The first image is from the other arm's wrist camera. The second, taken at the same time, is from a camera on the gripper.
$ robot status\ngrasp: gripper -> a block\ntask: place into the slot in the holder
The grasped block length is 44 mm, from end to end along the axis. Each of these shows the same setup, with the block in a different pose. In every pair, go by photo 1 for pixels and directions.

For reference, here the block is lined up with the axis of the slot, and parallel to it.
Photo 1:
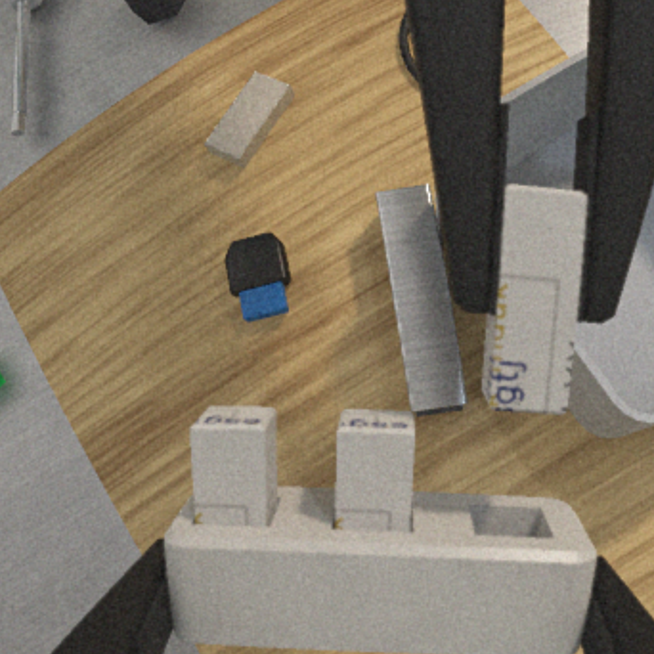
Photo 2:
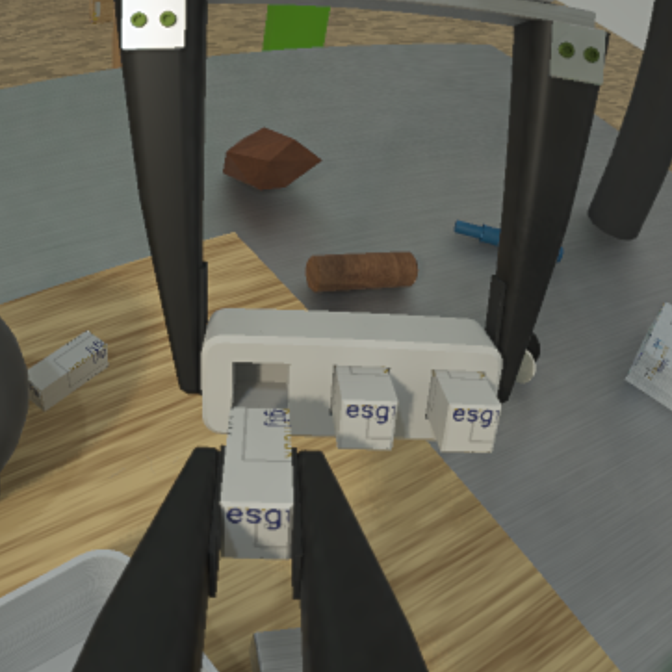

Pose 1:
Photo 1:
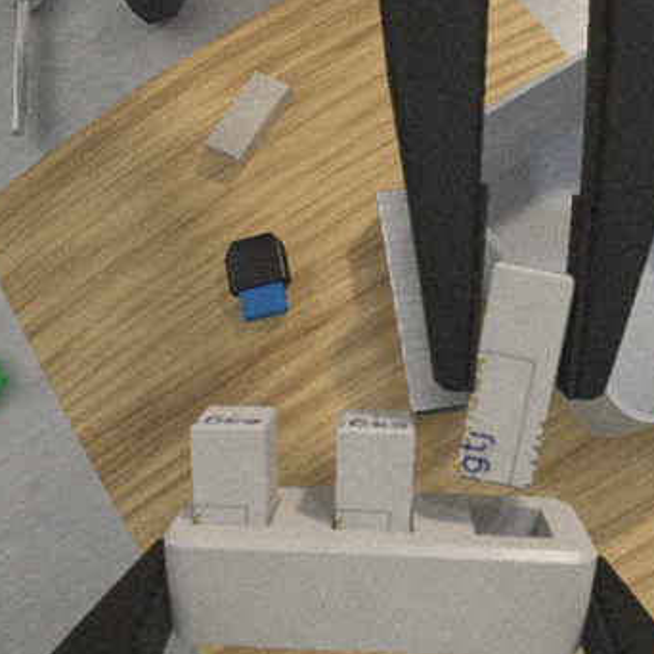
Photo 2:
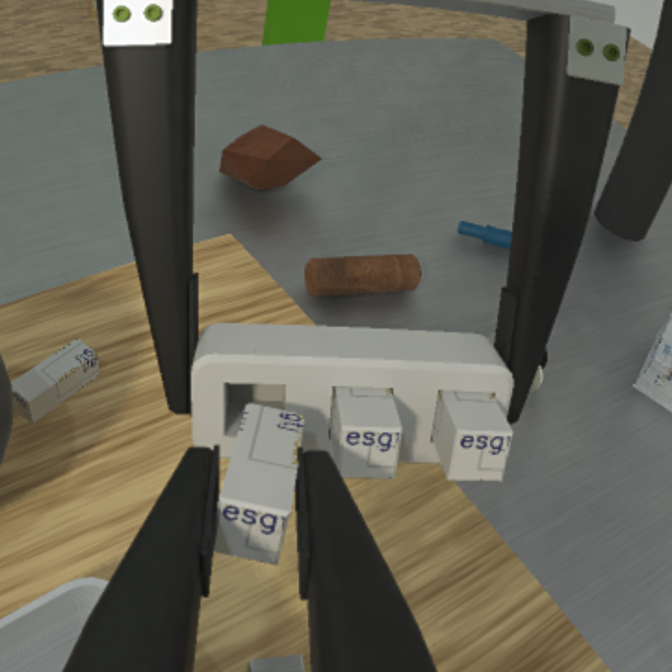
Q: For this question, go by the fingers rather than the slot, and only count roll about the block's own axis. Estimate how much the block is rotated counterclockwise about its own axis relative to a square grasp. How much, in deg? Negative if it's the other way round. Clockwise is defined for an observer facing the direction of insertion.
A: -8
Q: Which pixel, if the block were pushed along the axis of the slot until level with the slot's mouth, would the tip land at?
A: (488,518)

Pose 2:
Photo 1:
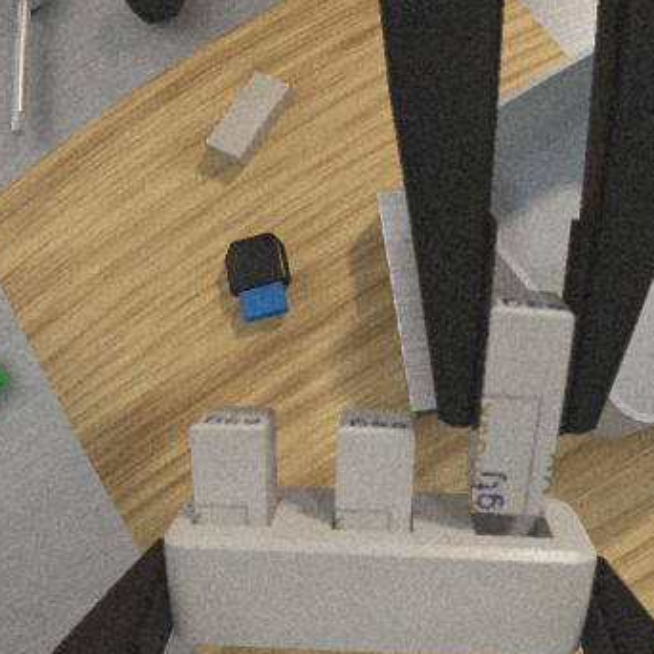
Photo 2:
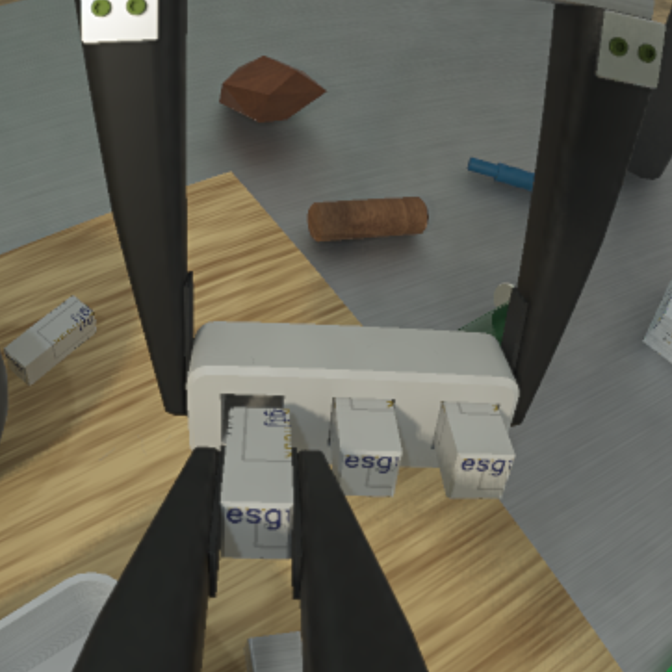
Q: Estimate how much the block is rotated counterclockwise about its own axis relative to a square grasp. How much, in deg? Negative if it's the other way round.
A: 0
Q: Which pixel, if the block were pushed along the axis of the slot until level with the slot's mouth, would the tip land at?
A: (500,520)

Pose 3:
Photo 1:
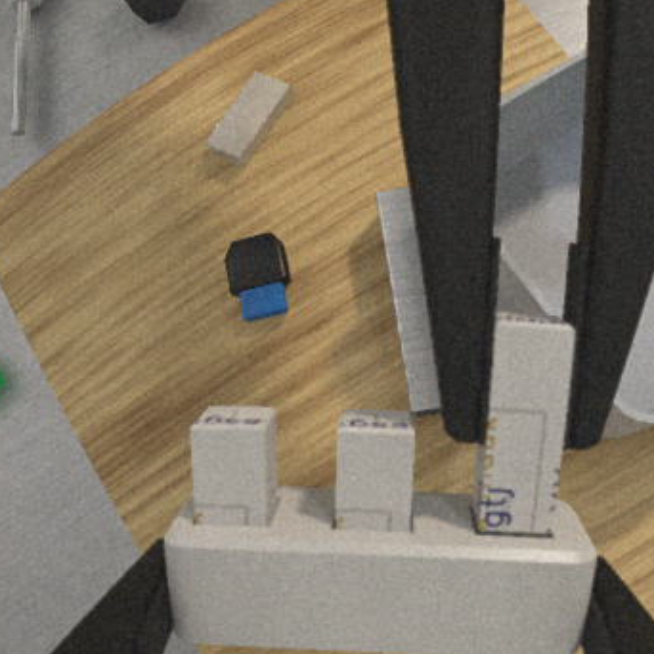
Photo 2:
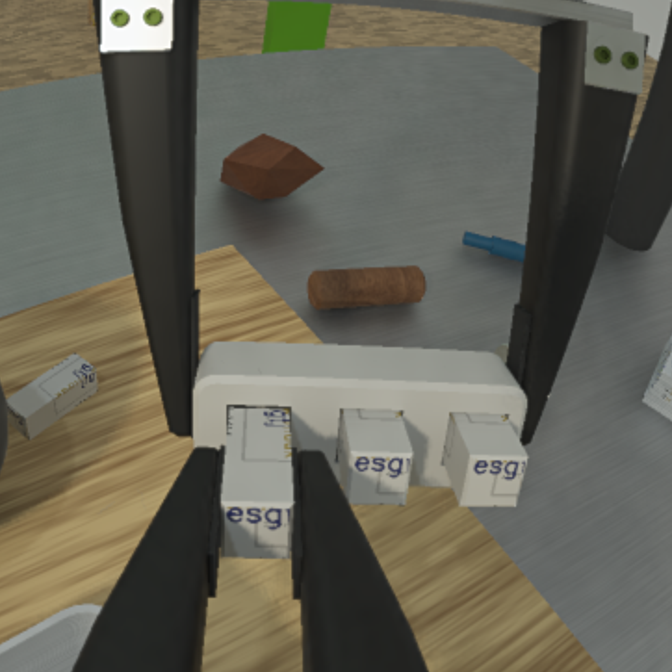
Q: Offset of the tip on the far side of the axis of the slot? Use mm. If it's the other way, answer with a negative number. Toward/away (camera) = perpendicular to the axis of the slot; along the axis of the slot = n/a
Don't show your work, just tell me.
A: -0.5
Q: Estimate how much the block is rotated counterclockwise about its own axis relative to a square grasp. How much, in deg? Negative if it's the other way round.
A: 0
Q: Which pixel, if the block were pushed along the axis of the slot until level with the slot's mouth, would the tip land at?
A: (509,521)

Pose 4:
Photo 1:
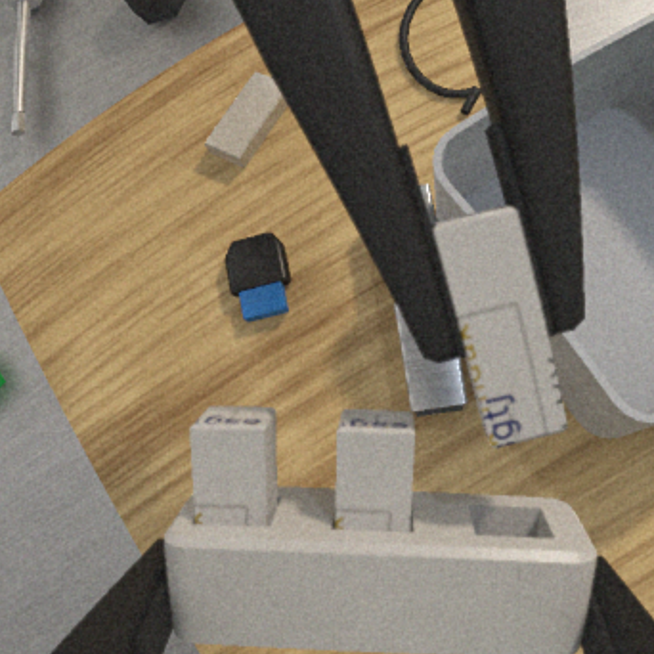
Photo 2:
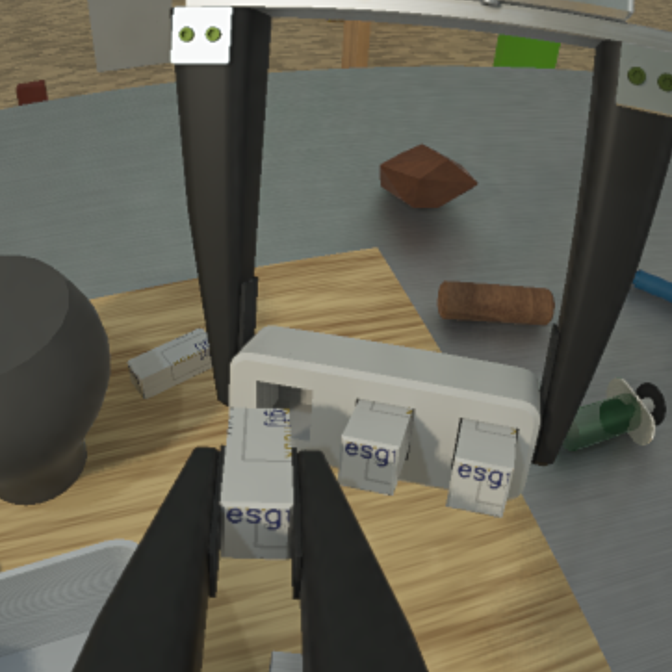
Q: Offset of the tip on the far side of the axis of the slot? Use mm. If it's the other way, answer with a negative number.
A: -4.5
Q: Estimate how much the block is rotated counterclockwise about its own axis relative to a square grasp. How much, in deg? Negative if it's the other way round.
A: 0
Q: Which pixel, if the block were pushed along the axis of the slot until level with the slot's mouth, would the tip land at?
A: (513,529)

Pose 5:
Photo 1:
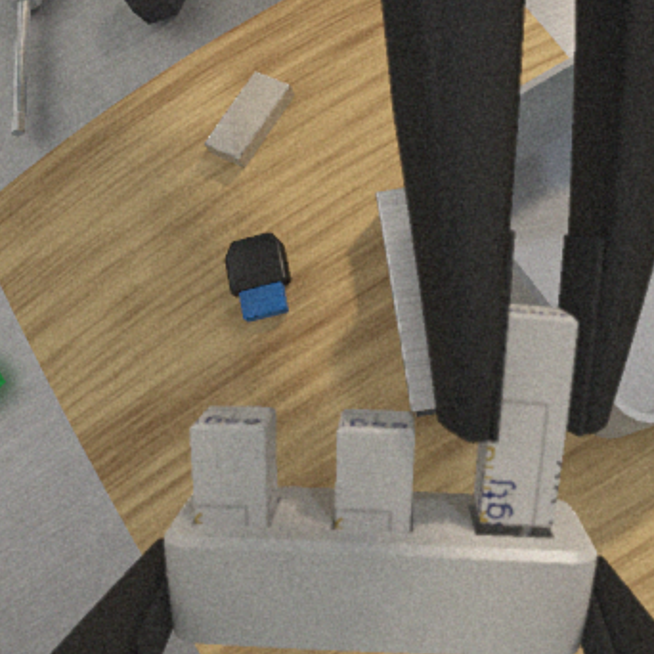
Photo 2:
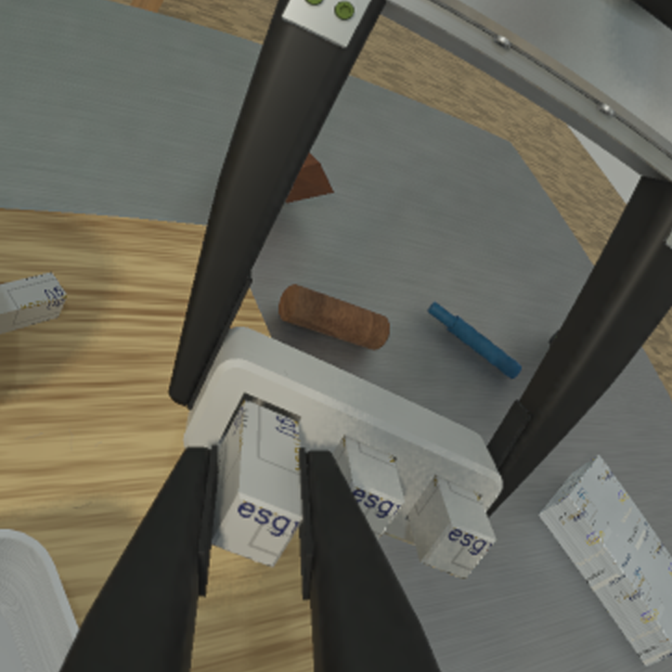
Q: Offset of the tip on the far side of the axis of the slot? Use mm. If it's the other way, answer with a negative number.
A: -0.1
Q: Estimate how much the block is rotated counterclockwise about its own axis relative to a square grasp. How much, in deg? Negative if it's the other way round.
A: -24
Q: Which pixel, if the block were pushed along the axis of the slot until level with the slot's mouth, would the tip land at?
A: (510,521)
